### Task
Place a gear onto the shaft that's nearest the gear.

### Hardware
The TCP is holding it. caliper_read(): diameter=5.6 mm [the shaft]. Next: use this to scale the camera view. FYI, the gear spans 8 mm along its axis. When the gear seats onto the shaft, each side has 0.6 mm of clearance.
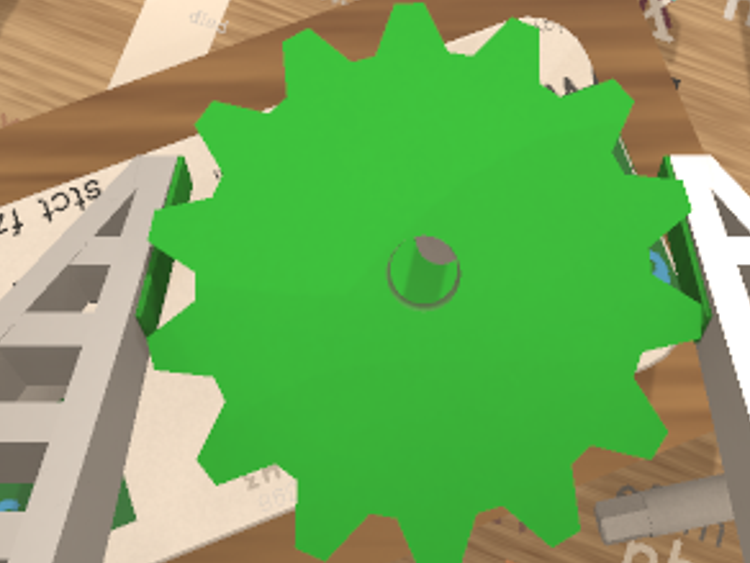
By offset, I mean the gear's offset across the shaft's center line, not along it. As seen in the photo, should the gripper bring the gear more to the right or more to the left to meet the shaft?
It should bring it more to the right.
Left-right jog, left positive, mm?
-1.9 mm
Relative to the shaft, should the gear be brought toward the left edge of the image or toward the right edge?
It should be brought toward the right edge.
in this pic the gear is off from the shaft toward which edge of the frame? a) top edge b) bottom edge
b
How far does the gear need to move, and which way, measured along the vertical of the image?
3.1 mm toward the top
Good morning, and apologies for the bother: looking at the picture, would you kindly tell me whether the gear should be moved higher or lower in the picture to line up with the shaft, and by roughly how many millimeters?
Higher, by 3.1 mm
